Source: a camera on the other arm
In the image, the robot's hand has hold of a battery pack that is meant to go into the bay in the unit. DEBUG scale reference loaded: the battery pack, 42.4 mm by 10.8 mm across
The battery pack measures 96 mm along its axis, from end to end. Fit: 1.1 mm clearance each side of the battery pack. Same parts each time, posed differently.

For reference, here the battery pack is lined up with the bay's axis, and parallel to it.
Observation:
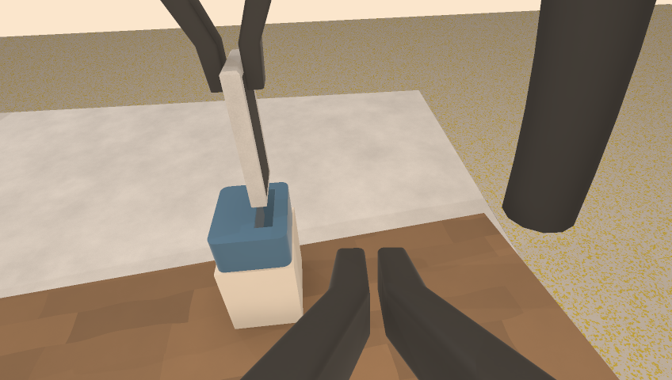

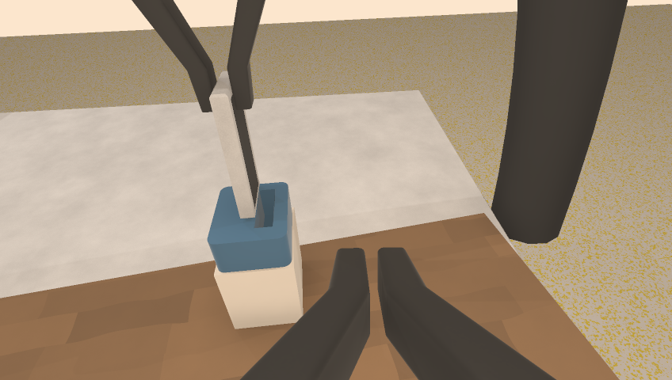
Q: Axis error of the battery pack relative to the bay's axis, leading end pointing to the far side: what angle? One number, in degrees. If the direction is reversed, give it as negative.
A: -1
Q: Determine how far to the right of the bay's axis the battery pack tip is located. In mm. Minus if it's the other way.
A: -9.8
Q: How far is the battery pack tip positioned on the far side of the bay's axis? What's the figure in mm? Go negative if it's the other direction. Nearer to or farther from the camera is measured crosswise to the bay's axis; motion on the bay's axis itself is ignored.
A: 9.3
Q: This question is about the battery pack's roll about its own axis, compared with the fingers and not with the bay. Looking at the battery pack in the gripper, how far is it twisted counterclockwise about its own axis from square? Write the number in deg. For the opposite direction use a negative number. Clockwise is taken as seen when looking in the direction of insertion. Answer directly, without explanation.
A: 0
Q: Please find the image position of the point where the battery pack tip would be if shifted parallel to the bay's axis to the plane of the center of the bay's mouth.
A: (251, 202)
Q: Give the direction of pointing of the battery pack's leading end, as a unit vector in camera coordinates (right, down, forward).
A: [0.02, 0.79, 0.61]

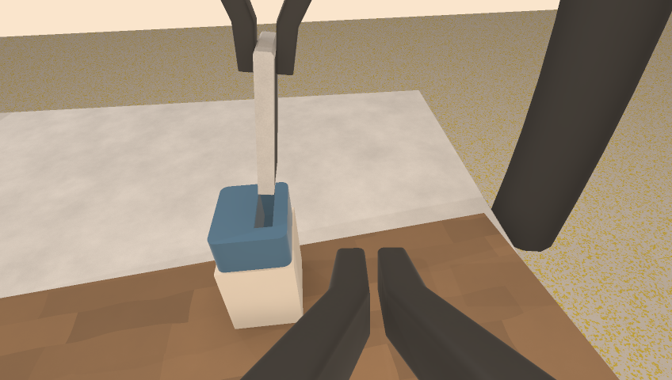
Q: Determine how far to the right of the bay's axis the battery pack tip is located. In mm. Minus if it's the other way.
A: 6.6
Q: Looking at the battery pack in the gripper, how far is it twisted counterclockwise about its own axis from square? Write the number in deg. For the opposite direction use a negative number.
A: -1
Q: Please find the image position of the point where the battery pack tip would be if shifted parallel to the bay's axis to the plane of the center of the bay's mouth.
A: (273, 205)
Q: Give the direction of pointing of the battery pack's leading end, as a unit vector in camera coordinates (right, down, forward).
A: [-0.11, 0.79, 0.61]

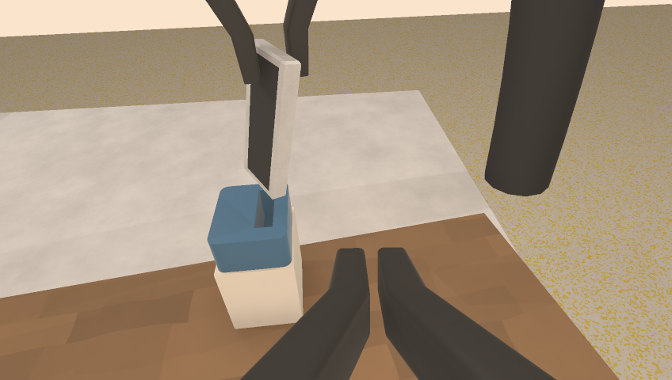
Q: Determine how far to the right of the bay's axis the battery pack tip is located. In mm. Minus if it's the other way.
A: 2.7
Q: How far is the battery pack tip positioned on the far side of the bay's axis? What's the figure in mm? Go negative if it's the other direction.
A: 0.4
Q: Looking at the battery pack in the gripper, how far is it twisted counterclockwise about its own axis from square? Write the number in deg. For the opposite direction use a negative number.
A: 22
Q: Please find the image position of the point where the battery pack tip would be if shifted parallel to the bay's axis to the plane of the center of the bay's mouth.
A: (268, 205)
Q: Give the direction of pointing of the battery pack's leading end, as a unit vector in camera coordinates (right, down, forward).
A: [-0.18, 0.80, 0.58]

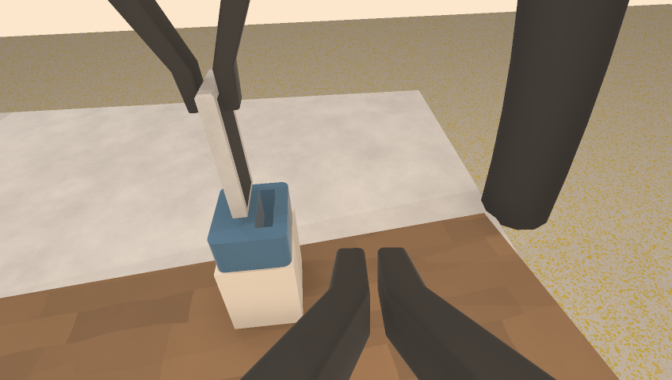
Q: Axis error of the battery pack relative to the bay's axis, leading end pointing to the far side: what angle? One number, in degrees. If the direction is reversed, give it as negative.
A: 1
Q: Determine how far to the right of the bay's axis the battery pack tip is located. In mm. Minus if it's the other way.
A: -14.8
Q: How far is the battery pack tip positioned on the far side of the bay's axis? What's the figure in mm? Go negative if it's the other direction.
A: 9.2
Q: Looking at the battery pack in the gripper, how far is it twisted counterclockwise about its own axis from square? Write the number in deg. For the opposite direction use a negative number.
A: 0
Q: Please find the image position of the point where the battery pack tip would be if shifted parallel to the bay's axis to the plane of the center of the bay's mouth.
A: (244, 204)
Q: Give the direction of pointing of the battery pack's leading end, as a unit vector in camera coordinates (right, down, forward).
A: [0.04, 0.77, 0.63]

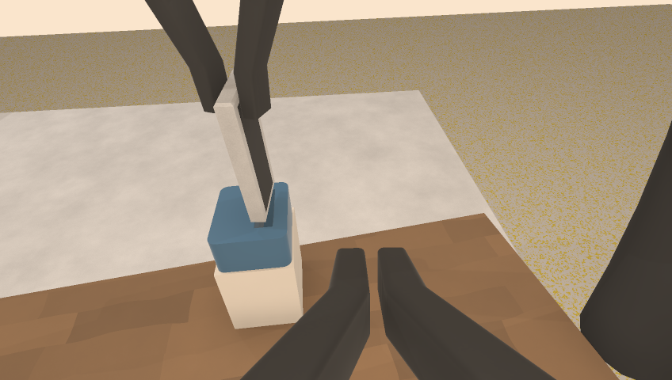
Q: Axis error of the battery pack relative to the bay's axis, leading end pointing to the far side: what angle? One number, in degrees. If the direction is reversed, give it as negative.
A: 6
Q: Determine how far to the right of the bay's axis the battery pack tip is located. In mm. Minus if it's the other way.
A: -0.4
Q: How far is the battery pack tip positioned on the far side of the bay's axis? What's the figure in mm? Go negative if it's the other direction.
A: -2.6
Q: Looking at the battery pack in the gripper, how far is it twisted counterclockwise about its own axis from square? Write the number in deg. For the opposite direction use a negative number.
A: 20
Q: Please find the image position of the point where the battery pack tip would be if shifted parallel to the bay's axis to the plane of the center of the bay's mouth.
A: (265, 209)
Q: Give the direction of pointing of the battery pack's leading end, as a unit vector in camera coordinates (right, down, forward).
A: [0.04, 0.72, 0.70]

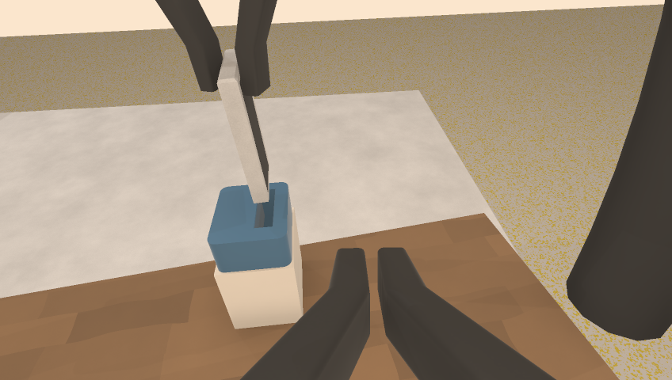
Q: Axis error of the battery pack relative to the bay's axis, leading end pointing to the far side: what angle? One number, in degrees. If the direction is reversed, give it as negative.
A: 6
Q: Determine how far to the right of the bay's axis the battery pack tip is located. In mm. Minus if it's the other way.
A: 1.3
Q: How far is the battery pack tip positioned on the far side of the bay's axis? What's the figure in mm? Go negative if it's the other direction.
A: 7.9
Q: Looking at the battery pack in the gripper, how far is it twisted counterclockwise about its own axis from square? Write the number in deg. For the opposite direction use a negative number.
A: 24
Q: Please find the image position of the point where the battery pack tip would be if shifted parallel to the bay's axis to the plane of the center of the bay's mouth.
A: (265, 200)
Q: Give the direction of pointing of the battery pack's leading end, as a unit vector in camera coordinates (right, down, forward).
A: [0.04, 0.71, 0.70]
